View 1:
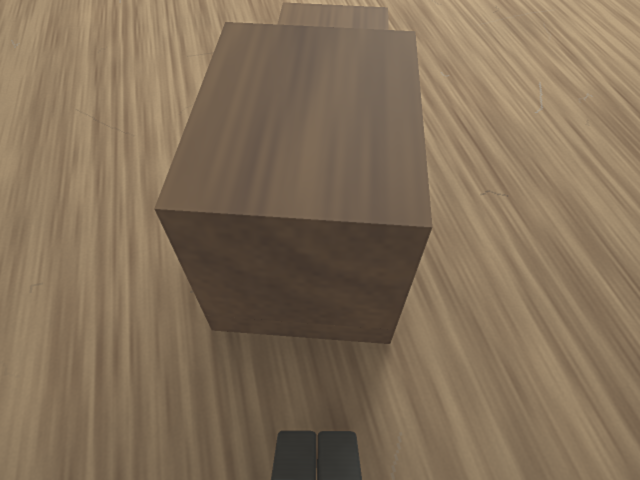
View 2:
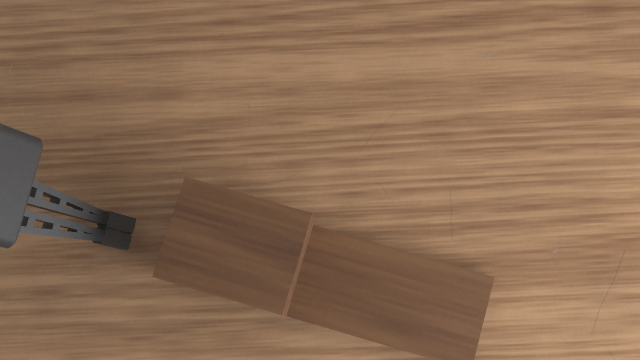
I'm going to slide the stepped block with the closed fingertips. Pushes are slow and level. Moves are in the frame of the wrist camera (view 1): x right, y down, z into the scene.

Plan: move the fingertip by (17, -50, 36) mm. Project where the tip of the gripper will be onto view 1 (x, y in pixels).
(374, 233)

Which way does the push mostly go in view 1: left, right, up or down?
up

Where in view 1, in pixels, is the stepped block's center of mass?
(315, 153)

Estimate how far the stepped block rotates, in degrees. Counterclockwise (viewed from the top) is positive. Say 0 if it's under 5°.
12

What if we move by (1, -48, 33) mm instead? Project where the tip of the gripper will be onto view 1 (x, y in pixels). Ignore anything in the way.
(321, 242)

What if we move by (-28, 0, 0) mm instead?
(194, 454)
